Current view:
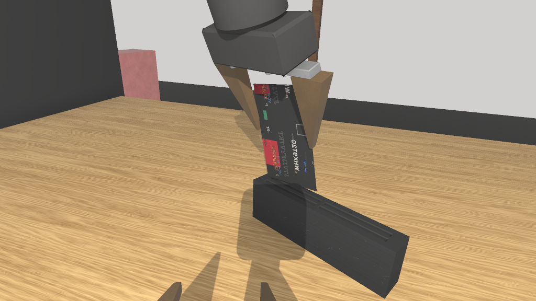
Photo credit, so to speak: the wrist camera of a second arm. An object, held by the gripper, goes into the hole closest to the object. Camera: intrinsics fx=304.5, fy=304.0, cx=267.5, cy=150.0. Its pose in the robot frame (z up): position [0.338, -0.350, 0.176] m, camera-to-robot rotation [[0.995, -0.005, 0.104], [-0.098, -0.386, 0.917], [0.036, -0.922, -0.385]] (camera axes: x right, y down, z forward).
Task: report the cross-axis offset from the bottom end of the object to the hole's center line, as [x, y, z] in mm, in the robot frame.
[-1.5, -0.7, 0.0]
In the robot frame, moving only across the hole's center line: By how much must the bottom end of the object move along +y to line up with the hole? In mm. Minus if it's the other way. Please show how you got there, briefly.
Move right ≈ -1.3 mm, along [0.98, -0.20, 0.00]
Move farther from the camera ≈ -1.0 mm, along [0.20, 0.98, 0.00]
y: -1.3 × -0.2 + -1.0 × 0.98 = -0.7 mm
Final answer: -0.7
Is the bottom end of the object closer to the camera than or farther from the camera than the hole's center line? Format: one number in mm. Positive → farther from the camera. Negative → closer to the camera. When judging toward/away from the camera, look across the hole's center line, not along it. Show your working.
Leading end at [290, 183], hole at [288, 191]
Gap along the axis ≈ 7.8 mm
Pushed straight in, it lands at [290, 191]
Its miss has a component of 0.6 px farther from the camera
Scale that way ≈ 0.57 px/mm
Offset = 0.6 / 0.57 = 1.1 mm
Final answer: 1.1
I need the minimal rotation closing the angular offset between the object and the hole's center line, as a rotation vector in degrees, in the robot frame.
[1, 10, 0]
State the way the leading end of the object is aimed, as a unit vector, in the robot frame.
[0.18, -0.02, -0.98]
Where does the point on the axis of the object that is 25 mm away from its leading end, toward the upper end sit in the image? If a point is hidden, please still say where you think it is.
[287, 157]
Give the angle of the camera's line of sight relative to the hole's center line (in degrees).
60
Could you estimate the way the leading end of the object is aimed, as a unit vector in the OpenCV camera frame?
[0.14, 0.92, 0.37]
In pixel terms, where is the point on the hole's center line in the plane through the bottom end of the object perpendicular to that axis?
[289, 183]
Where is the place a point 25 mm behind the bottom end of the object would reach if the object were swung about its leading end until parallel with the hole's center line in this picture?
[292, 156]
